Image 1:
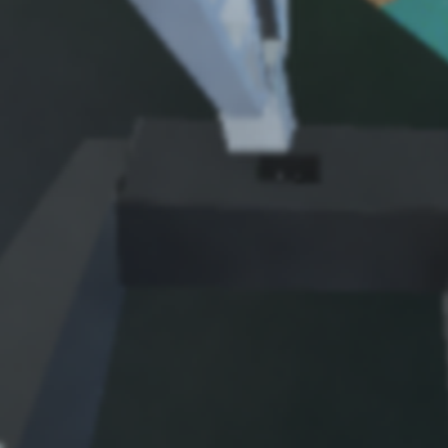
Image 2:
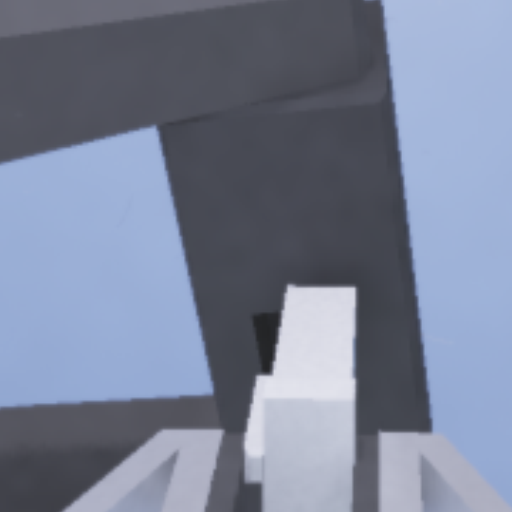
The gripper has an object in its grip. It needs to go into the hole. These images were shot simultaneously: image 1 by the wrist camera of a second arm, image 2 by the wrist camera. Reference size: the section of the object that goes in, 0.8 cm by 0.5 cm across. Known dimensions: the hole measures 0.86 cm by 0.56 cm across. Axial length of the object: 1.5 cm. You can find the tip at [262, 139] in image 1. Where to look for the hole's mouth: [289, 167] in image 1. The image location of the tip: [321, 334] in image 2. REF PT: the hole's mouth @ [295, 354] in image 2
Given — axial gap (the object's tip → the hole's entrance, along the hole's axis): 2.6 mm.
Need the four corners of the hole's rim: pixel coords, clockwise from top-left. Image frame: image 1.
[259, 152], [321, 154], [320, 183], [256, 181]

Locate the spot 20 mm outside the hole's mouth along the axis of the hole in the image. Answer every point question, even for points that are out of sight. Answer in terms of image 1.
[296, 51]

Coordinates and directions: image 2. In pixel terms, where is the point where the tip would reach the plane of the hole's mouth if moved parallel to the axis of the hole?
[322, 310]

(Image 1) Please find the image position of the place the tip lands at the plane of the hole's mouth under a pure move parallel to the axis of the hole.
[261, 153]

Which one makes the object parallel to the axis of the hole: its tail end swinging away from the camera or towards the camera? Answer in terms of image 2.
Away

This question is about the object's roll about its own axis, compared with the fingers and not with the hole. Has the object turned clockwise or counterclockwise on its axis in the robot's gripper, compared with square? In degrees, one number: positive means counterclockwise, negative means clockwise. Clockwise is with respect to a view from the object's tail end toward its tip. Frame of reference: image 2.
0

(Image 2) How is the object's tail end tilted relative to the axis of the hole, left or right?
Left

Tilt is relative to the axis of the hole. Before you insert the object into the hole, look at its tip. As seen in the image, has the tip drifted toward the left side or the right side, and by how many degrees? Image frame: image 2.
The right side, 2 degrees

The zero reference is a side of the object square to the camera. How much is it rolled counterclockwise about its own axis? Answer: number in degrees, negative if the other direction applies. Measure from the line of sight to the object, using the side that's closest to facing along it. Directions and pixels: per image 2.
+5

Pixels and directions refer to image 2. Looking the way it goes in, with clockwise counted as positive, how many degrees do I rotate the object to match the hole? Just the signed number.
-7

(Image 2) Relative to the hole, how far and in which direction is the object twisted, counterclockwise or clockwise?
It's twisted 7° clockwise.

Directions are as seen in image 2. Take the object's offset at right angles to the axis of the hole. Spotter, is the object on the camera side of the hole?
Yes
